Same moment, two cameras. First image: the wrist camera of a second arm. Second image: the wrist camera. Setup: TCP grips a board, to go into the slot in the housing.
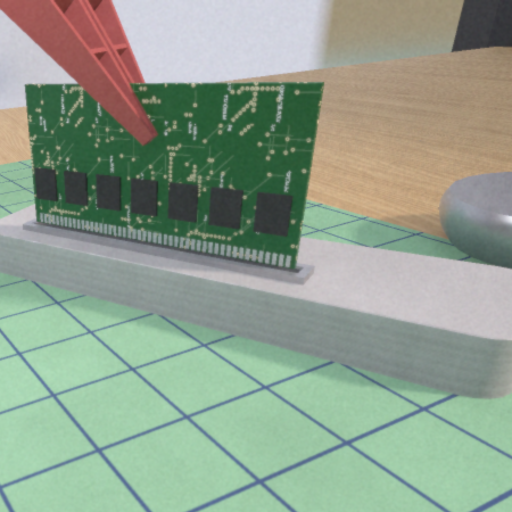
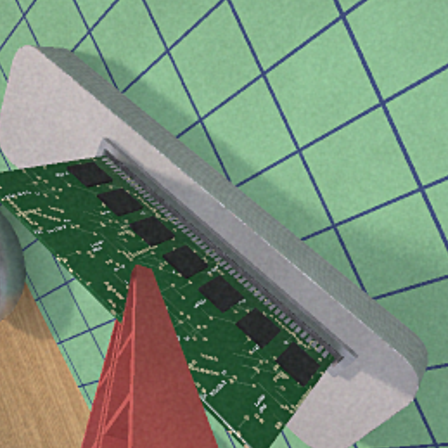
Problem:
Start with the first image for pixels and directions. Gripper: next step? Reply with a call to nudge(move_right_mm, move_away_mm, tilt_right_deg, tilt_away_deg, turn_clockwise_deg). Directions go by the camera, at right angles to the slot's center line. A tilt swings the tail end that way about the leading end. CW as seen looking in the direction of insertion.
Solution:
nudge(0.1, 0.0, 0, 0, 0)
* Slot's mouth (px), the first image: [147, 242]
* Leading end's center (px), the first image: [146, 241]
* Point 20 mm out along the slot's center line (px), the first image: [147, 184]
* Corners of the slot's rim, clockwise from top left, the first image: [34, 223], [40, 220], [299, 267], [294, 271]
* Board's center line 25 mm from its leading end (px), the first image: [147, 168]
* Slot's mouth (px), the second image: [210, 249]
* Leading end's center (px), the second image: [209, 249]
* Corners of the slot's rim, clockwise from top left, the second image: [106, 151], [339, 356], [331, 363], [102, 160]
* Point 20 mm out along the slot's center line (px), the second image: [175, 266]
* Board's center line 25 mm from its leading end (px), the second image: [164, 272]
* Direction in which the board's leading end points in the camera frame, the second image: [0.59, -0.32, 0.74]
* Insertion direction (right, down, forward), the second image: [0.59, -0.33, 0.74]
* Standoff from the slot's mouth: 0.2 mm
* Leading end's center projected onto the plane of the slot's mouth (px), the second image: [210, 249]
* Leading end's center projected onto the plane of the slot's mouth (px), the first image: [146, 241]

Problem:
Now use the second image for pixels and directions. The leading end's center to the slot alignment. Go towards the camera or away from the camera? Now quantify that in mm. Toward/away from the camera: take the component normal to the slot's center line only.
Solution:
0.0 mm
